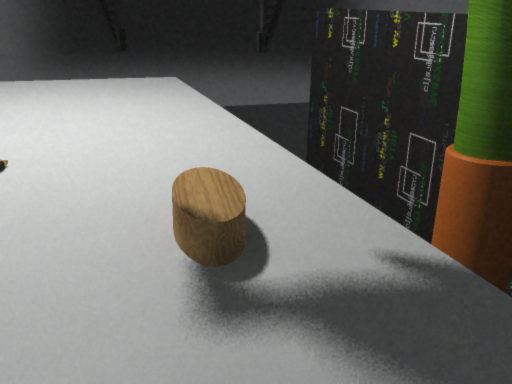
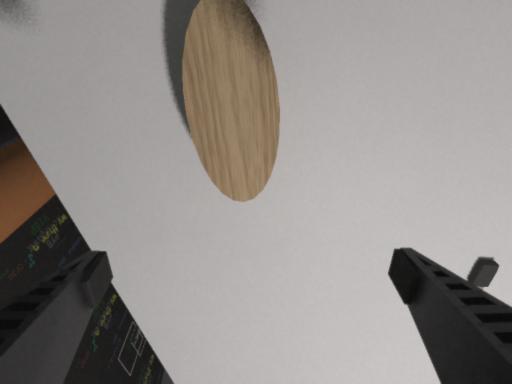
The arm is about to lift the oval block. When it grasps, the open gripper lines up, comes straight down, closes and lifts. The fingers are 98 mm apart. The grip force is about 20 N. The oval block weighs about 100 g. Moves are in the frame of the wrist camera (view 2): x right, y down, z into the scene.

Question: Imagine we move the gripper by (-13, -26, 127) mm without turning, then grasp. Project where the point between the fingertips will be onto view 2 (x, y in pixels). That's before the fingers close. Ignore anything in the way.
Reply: (236, 190)

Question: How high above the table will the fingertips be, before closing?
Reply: 9 mm

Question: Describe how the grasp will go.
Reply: It slips out as the fingers close.
